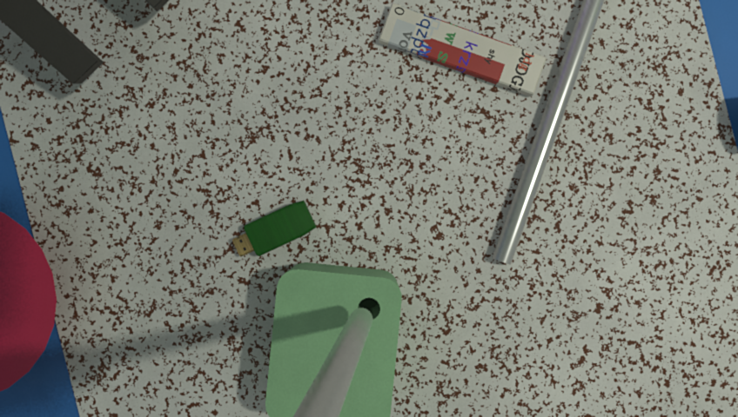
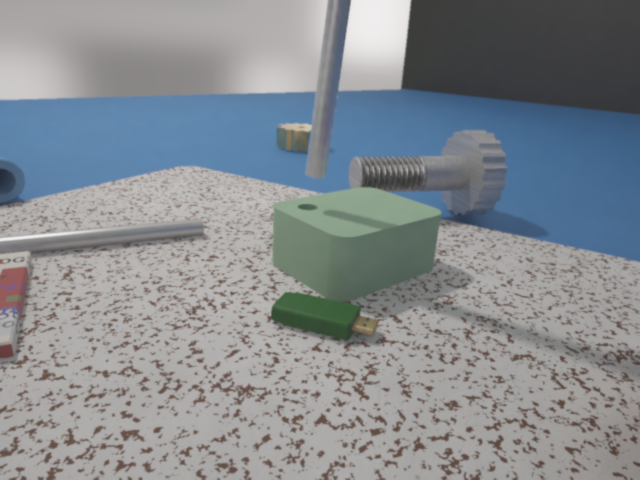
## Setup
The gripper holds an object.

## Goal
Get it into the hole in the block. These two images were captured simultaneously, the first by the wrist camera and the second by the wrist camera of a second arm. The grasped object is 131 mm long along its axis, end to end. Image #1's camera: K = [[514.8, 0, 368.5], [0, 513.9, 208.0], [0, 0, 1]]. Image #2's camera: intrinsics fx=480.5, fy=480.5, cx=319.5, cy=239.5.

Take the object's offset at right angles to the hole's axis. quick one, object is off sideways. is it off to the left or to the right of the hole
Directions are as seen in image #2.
to the right

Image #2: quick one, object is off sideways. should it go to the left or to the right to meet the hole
to the left

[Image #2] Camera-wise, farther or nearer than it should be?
Nearer

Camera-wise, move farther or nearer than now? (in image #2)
Farther

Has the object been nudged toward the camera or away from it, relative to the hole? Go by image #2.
Toward it

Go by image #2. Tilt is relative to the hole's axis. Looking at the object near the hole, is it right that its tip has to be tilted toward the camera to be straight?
Yes

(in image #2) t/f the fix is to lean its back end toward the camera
false

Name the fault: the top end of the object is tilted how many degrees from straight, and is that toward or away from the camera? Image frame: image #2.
3 degrees toward the camera

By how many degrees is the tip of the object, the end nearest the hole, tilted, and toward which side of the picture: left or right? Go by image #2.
5° to the left

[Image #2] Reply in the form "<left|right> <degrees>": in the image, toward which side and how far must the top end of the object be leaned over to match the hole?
left 5
